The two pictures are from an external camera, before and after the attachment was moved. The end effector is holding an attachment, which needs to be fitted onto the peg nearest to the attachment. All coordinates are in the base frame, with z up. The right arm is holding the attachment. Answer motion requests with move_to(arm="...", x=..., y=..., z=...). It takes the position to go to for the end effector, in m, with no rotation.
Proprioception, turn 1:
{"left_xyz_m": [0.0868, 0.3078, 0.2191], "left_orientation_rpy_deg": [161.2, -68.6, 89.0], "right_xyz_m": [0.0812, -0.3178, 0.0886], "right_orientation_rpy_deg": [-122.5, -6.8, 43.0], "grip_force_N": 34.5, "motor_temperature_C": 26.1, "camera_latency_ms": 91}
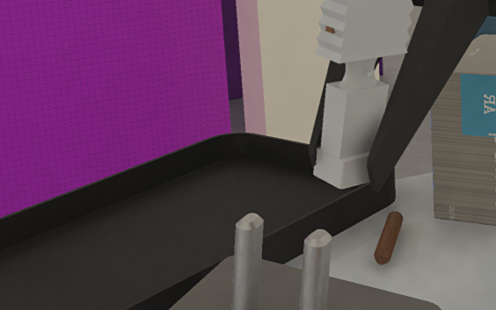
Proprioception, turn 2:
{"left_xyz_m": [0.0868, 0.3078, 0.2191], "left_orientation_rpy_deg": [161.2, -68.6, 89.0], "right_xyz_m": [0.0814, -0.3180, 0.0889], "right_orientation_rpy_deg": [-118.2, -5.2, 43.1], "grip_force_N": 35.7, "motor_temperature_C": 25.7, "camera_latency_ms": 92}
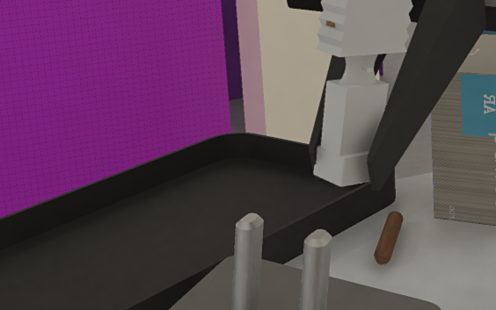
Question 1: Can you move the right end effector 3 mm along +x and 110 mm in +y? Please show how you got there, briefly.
Now at [0.0814, -0.3180, 0.0889]
Move by [0.0030, 0.1100, 0.0000]
x: 0.0814 + 0.0030 = 0.0844
y: -0.3180 + 0.1100 = -0.2080
z: 0.0889 + 0.0000 = 0.0889
Answer: move_to(arm="right", x=0.0844, y=-0.2080, z=0.0889)
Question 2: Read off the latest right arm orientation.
[-118.2, -5.2, 43.1]
